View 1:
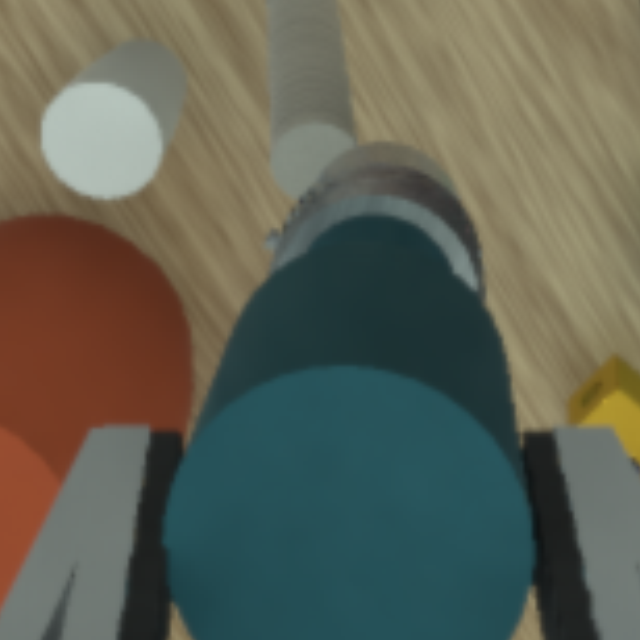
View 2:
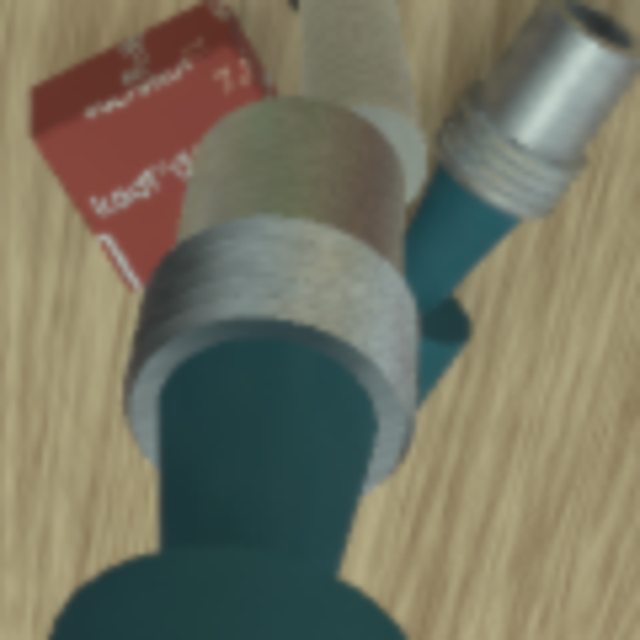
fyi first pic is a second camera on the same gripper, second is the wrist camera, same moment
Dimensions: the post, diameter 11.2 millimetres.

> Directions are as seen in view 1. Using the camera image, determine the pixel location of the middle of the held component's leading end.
(384, 218)

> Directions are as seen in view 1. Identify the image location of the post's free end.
(315, 163)

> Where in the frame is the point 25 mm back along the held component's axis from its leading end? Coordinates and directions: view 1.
(377, 282)

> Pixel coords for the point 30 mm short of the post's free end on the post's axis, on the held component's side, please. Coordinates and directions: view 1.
(326, 296)

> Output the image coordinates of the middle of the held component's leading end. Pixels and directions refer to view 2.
(297, 184)

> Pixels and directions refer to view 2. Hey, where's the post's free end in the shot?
(365, 163)

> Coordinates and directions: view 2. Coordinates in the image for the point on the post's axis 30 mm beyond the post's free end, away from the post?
(381, 295)

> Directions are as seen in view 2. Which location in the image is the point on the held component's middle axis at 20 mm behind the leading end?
(276, 341)

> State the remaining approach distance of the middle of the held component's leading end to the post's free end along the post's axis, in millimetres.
15.8 mm

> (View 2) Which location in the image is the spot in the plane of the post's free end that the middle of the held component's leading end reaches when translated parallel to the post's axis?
(295, 123)

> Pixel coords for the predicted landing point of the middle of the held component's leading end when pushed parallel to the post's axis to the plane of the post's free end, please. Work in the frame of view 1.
(374, 154)

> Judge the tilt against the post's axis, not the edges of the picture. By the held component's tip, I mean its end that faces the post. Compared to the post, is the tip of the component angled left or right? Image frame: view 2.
Right.

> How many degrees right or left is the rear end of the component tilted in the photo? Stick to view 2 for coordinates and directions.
6° left.

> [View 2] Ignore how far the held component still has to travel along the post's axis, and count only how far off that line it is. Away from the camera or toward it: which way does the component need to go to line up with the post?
away

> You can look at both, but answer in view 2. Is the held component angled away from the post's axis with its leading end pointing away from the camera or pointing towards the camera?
Towards

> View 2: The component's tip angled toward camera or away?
toward

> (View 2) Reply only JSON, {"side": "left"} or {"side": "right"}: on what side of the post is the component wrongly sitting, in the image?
{"side": "left"}

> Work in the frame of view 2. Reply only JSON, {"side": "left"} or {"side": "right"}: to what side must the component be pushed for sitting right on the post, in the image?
{"side": "right"}

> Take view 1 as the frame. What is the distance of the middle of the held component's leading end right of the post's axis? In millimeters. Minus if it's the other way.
7.5
